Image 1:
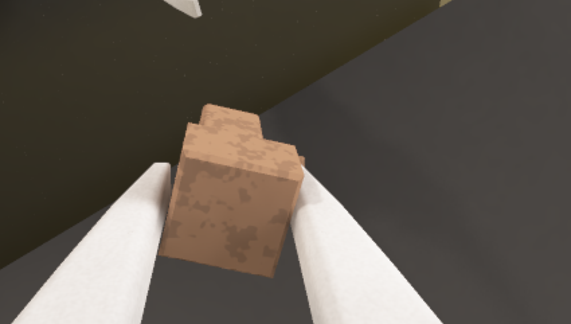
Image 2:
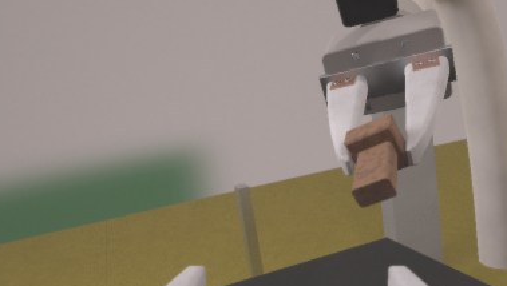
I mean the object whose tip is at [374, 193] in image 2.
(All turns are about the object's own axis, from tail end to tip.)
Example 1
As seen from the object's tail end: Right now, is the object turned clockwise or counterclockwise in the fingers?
clockwise
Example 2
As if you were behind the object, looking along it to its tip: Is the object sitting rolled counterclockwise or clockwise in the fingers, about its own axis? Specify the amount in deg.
clockwise, 13°
